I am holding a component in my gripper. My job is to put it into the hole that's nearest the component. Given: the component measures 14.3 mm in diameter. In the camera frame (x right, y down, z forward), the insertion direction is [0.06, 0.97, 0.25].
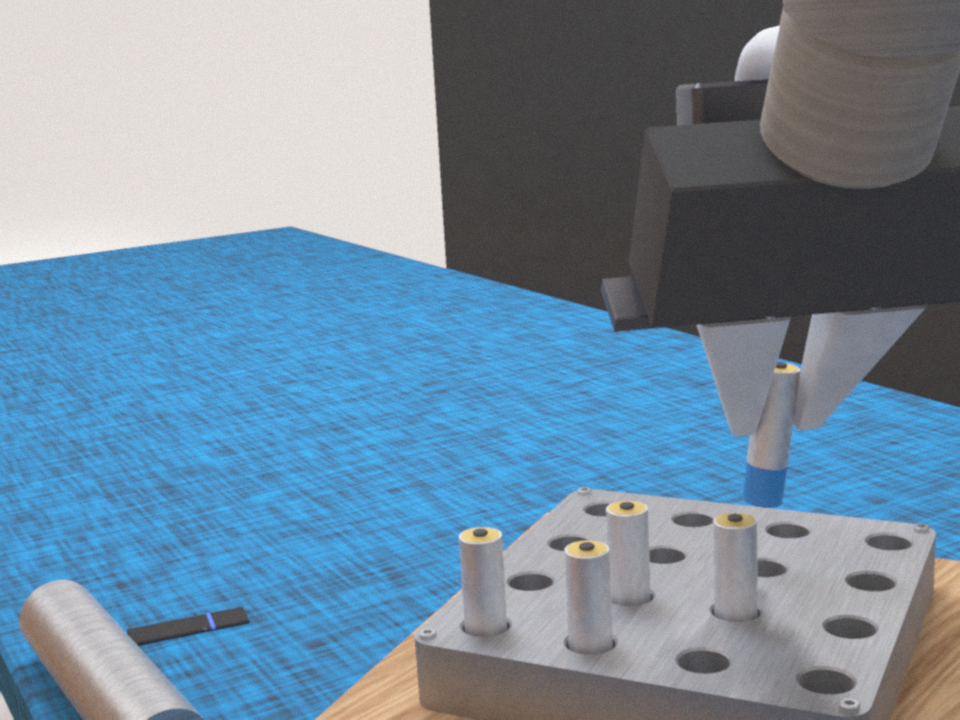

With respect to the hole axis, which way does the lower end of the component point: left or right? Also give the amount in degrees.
Left, 7.0 deg

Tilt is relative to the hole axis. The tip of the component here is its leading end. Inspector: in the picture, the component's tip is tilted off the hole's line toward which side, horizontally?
Left
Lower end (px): [762, 501]
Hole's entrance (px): [763, 567]
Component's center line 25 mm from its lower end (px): [770, 434]
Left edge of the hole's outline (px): [741, 566]
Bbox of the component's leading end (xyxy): [741, 493, 782, 508]
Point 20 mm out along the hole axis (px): [763, 515]
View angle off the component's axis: 69.7 deg
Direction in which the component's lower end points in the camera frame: [-0.06, 0.96, 0.27]
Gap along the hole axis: 25.1 mm
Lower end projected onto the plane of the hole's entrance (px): [762, 566]
